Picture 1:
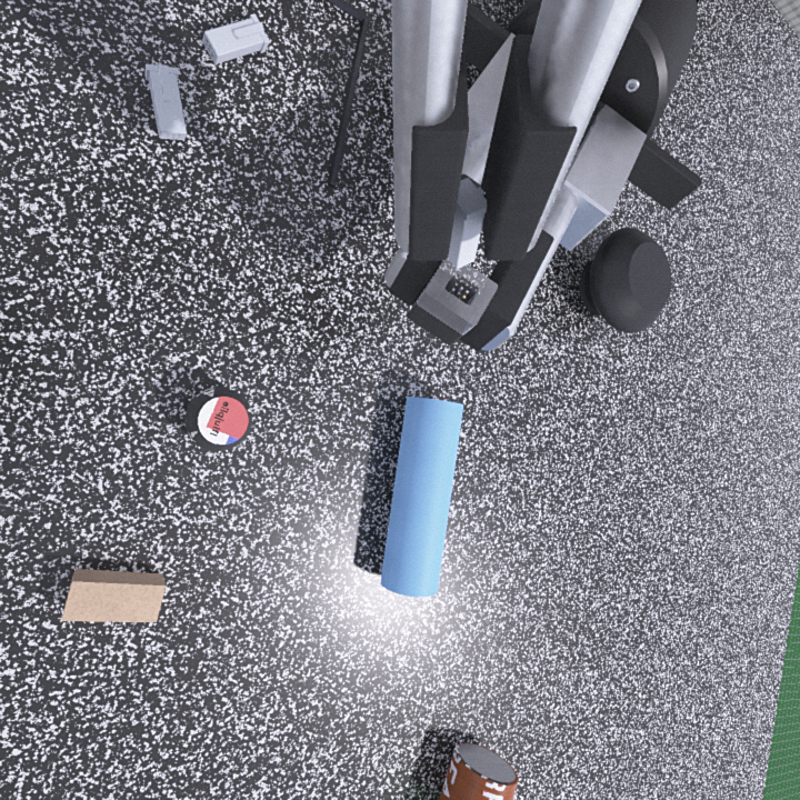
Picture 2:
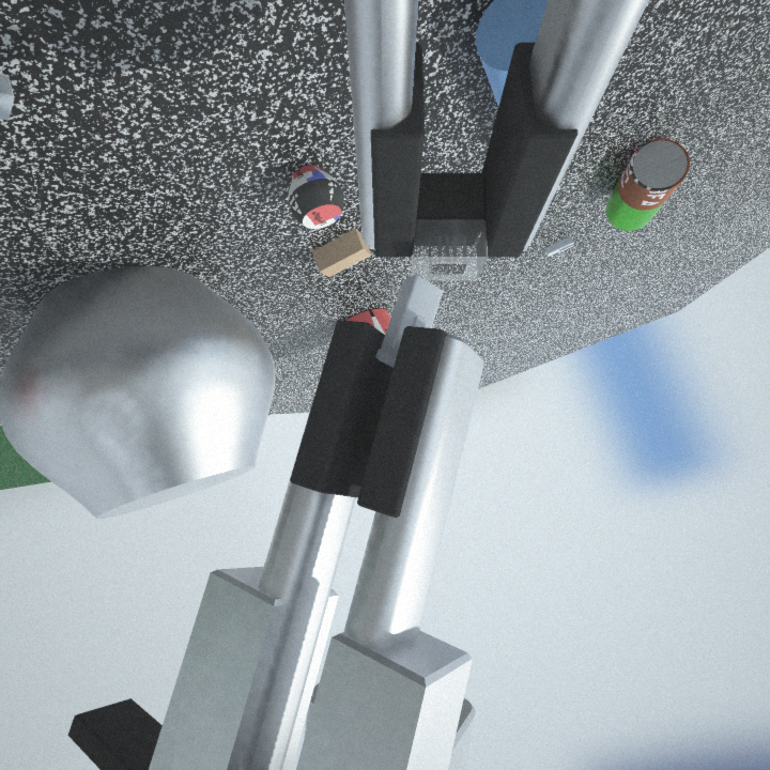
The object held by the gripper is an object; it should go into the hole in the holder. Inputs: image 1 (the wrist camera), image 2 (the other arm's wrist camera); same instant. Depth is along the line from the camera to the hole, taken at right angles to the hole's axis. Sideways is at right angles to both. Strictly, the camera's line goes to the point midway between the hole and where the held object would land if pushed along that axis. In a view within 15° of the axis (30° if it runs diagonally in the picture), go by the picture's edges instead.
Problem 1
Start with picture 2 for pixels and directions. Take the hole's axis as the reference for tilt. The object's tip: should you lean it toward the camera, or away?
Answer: toward
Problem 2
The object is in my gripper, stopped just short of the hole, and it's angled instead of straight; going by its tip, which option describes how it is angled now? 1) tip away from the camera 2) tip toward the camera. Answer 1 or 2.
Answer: 1
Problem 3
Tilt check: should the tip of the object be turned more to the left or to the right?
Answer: left
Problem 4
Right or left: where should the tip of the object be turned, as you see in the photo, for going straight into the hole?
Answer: left
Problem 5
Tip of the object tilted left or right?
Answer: Right
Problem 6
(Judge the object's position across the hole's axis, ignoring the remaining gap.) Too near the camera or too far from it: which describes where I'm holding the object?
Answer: Too near the camera.
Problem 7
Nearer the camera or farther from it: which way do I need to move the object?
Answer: Farther from it.
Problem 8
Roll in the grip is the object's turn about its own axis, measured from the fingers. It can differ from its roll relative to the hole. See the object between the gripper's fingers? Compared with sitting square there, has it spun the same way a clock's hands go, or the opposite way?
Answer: It has spun the opposite way to a clock's hands, by 29°.
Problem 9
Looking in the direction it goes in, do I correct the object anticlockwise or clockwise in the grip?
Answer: clockwise
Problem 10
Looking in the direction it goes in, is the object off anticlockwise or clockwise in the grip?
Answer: anticlockwise
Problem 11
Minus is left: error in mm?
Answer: -6 mm
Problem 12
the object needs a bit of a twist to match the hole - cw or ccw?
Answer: ccw
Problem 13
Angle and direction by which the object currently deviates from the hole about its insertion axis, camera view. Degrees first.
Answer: 32° clockwise
